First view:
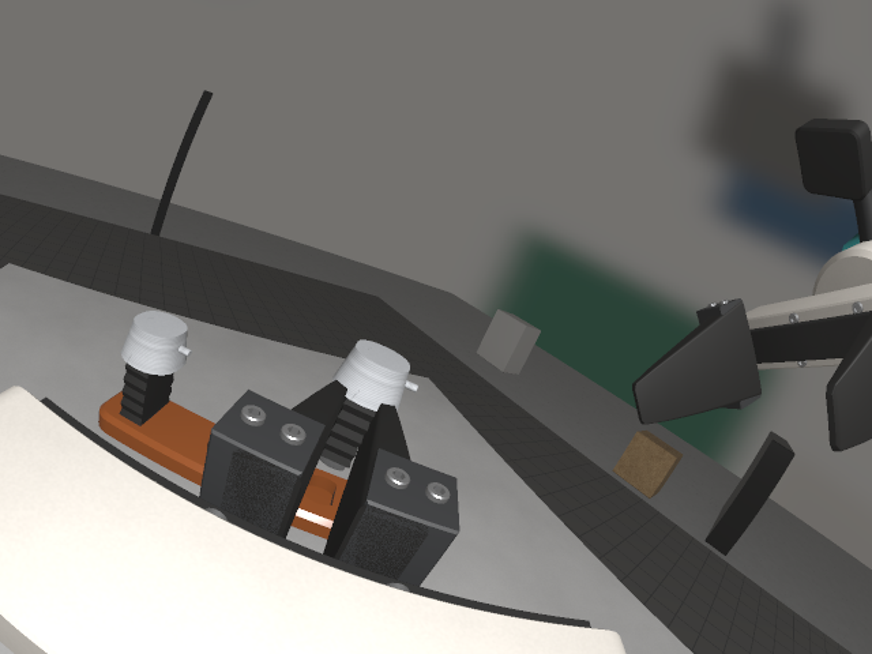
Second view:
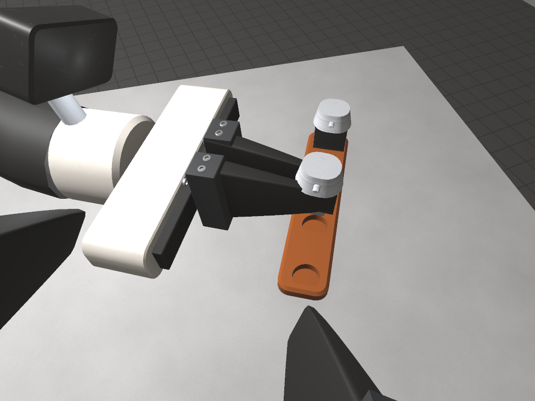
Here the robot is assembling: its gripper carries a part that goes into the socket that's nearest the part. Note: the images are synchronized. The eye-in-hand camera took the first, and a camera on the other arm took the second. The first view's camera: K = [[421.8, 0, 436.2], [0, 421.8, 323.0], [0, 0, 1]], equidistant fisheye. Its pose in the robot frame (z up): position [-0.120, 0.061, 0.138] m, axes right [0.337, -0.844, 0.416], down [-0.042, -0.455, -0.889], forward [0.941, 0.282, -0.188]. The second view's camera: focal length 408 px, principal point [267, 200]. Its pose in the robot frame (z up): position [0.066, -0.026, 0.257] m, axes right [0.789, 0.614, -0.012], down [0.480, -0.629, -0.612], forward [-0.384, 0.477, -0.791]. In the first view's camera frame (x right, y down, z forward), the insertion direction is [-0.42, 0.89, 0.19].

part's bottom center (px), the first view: [335, 457]
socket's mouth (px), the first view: [321, 489]
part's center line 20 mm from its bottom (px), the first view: [356, 411]
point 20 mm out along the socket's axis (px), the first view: [338, 448]
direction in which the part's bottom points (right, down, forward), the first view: [-0.45, 0.88, 0.16]
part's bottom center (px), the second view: [314, 209]
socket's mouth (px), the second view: [314, 225]
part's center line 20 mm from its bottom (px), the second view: [317, 189]
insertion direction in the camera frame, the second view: [0.01, 0.61, 0.79]
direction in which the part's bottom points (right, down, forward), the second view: [0.00, 0.58, 0.81]
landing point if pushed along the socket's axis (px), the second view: [312, 224]
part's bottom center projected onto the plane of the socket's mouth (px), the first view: [320, 492]

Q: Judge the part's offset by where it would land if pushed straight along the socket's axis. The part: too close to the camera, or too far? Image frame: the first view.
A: Too close

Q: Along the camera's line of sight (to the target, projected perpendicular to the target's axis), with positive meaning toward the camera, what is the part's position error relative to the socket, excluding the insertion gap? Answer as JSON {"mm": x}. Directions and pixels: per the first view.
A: {"mm": 2}

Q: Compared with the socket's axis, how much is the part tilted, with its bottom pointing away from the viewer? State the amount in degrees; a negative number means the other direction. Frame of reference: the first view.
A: -1

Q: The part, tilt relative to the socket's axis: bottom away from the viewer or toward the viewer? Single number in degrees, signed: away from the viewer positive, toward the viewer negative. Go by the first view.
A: -1

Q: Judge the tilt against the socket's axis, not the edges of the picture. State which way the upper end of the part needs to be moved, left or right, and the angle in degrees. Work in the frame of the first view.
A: Left, 2 degrees

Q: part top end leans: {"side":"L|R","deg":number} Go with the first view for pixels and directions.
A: {"side":"R","deg":2}

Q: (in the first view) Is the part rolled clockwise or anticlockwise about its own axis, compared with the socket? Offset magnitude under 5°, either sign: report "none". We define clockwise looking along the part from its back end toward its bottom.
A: none
